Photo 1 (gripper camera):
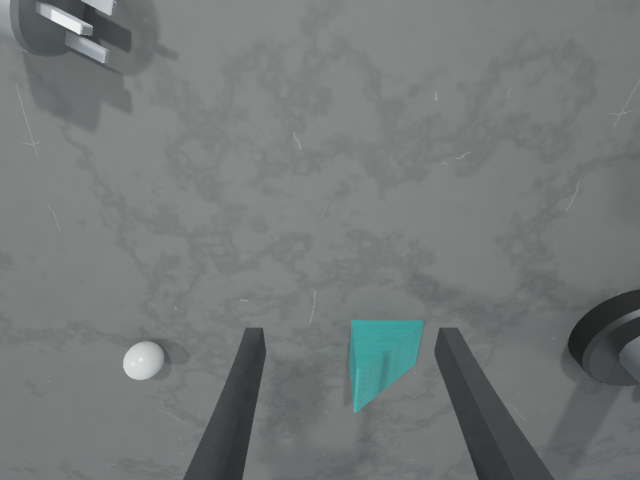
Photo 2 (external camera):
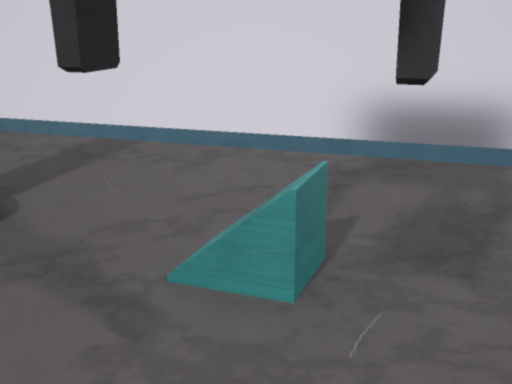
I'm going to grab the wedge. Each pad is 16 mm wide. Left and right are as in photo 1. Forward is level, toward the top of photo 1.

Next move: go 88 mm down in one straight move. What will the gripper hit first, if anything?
Nothing
